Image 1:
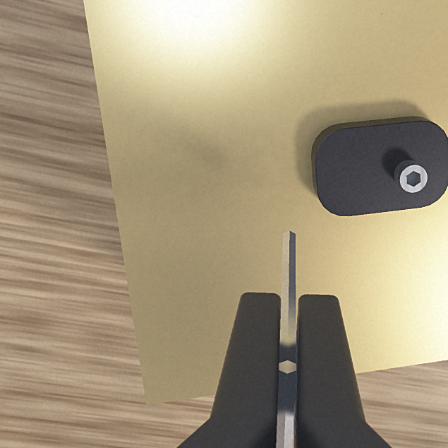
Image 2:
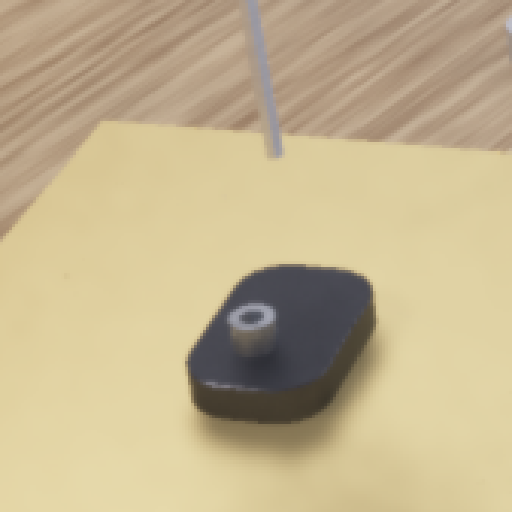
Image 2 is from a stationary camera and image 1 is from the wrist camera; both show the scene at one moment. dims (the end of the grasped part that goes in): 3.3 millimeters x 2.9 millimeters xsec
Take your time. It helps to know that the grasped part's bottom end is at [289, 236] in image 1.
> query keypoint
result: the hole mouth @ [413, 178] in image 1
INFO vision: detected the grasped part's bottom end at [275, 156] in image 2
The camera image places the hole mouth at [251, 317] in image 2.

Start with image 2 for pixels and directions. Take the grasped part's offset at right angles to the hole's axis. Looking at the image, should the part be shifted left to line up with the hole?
Yes
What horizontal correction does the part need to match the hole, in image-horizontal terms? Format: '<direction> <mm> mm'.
left 7.1 mm
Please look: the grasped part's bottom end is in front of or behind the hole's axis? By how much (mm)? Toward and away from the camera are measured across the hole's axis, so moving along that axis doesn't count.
Behind, 33.2 mm
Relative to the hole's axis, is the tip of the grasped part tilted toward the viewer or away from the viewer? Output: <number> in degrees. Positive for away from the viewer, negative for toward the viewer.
-11
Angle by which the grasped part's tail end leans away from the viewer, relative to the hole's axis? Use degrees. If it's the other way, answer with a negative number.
+11
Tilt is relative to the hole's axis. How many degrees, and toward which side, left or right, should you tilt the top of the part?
2 degrees, right
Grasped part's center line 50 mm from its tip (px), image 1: [287, 381]
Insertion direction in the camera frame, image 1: [-0.16, -0.27, 0.95]
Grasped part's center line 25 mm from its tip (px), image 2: [249, 11]
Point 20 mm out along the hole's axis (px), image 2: [235, 204]
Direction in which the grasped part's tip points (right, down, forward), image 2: [0.16, 0.96, 0.23]
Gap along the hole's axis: 8.9 mm
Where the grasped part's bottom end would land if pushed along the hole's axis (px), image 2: [281, 203]
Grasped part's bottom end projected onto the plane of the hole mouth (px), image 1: [284, 223]
